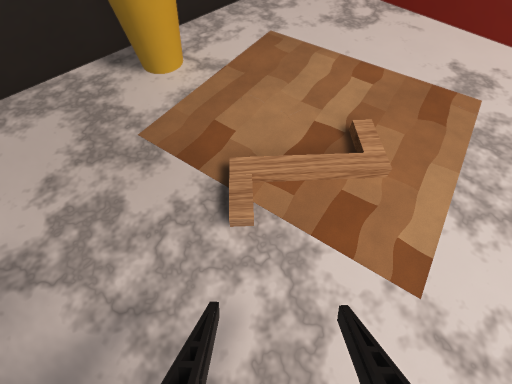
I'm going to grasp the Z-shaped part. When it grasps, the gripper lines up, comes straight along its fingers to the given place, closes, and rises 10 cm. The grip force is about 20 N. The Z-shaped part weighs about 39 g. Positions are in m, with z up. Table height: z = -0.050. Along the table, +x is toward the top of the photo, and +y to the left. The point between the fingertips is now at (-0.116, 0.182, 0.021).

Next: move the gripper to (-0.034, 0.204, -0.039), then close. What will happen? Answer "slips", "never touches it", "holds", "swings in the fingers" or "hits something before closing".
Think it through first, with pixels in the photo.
Open fingertips: (209, 214) and (275, 215)
Their height above the table: 0.011 m
Way in: clear.
The fingers overlap it by 0.006 m from their tips.
Width at the pads: 0.020 m
Once gripped, the pads press on it head-on.
Weight: about 39 g
Center of mass: (308, 167)
The pads can hold that.
Answer: holds

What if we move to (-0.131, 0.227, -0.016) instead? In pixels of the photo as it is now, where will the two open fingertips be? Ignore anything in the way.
(144, 348) and (243, 351)

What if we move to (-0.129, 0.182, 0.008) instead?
(220, 343) and (335, 346)
